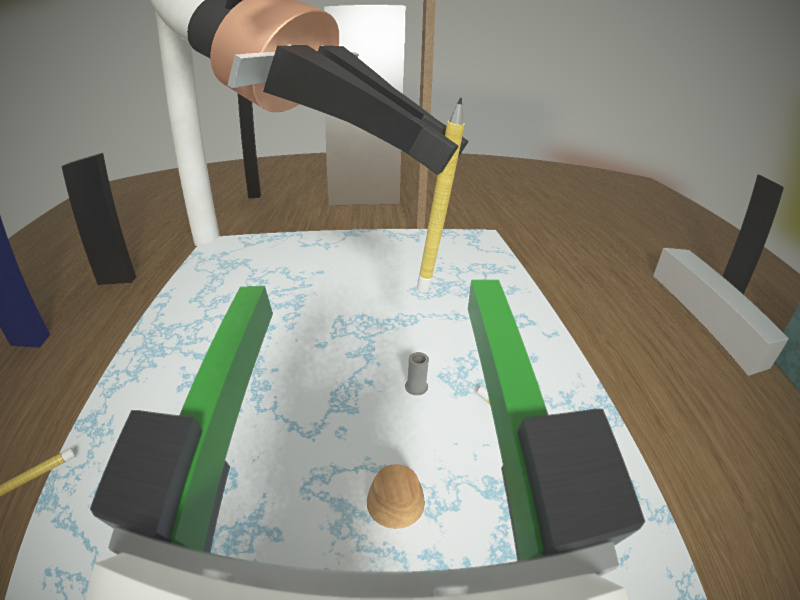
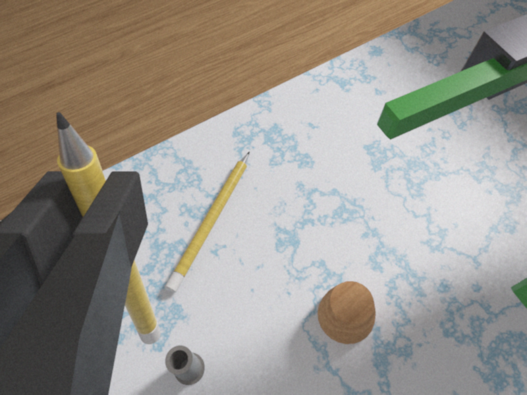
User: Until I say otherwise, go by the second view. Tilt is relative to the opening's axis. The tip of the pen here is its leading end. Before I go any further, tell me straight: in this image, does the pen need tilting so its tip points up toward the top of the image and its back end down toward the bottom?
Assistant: Yes

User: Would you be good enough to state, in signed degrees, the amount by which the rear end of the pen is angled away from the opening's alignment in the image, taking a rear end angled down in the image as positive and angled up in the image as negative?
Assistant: -8°

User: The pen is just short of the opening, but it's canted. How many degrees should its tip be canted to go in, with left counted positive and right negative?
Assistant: -5°

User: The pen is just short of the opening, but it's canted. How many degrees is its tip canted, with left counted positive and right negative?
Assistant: +5°

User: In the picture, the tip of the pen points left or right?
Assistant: left

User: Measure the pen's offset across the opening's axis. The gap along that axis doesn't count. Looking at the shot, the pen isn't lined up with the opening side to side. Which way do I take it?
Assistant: Left

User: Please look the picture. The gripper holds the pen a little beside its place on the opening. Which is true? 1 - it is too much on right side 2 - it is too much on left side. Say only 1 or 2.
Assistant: 1
